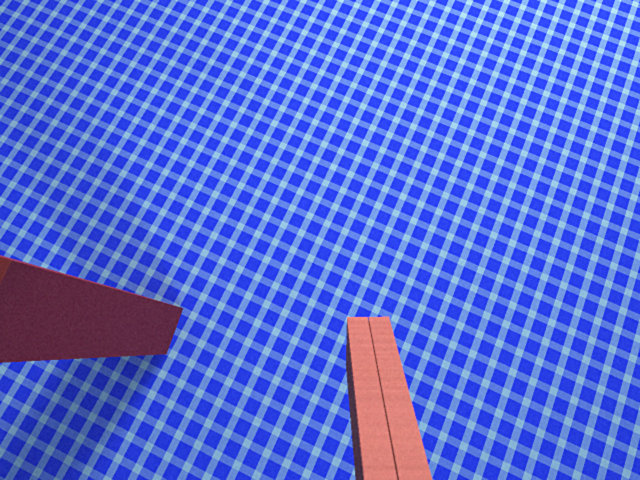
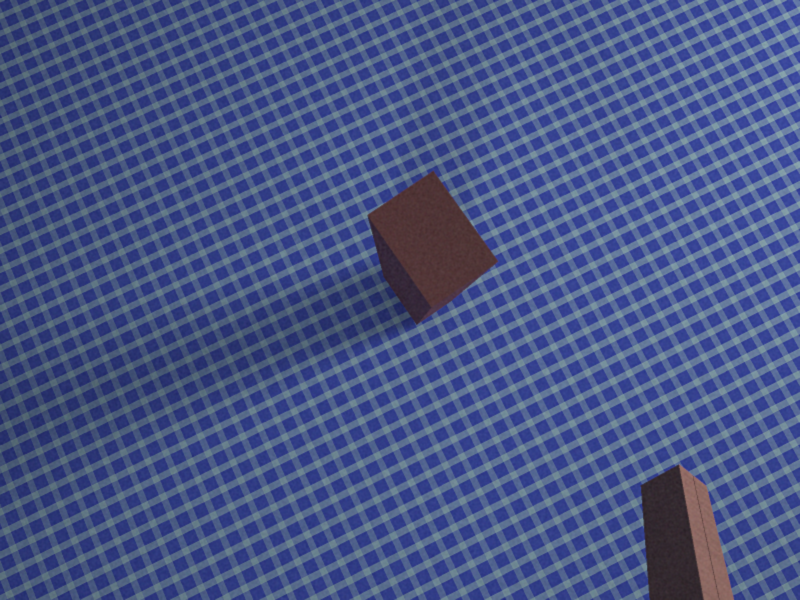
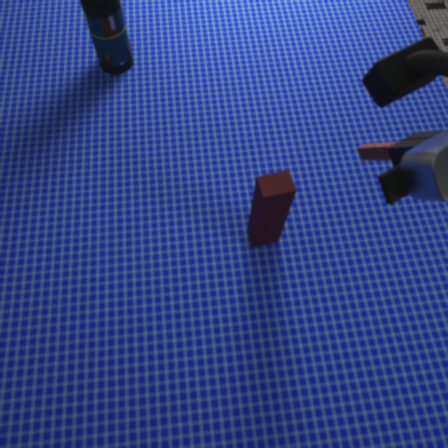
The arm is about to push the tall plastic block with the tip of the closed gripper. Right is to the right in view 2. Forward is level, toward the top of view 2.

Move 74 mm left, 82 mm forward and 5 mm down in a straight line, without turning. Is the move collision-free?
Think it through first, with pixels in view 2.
Path of the gripper's tip: (672, 482) to (399, 195)
Height above the table: 106 mm to 101 mm
After 72 mm, a finger hits the tall plastic block at (490, 266).
Answer: No
